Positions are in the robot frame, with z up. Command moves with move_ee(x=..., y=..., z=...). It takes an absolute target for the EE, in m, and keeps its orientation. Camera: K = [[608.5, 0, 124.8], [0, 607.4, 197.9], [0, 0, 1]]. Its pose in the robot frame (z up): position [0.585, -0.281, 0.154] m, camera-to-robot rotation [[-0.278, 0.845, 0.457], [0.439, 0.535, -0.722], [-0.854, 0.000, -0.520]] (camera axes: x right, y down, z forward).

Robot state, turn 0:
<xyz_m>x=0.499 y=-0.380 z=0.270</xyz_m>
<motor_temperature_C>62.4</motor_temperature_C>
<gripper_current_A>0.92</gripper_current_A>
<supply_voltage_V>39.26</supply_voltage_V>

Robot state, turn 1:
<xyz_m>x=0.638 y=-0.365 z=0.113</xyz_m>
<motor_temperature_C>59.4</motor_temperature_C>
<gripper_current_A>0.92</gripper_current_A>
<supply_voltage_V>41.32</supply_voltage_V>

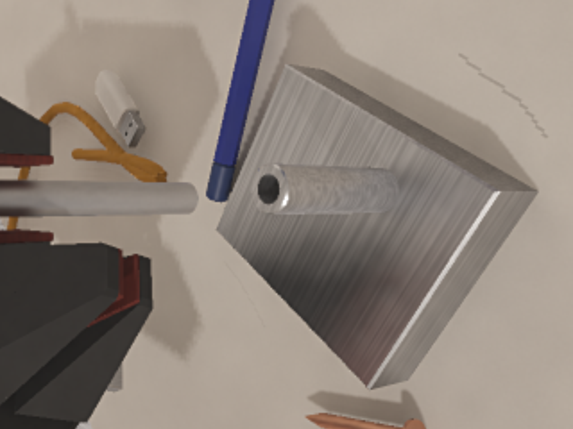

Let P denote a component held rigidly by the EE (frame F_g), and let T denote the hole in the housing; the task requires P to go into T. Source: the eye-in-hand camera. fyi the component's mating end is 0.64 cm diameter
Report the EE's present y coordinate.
-0.365 m
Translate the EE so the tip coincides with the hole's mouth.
move_ee(x=0.637, y=-0.367, z=0.091)
